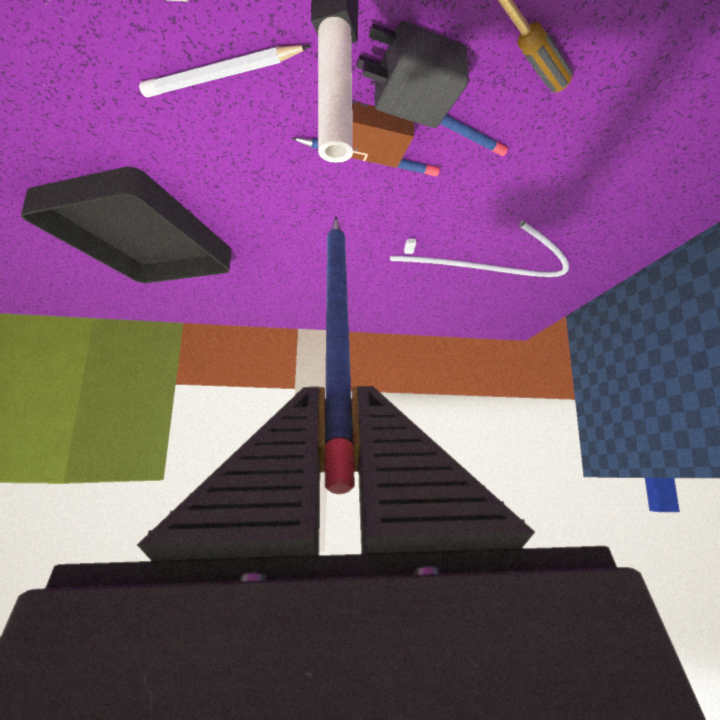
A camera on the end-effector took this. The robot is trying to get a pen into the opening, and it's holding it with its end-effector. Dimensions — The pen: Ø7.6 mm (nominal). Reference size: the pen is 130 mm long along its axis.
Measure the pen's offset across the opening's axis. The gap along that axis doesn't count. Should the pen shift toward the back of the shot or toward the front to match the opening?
Toward the front

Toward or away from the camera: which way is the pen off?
Away from the camera

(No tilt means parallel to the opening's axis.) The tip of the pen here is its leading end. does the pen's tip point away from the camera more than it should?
yes
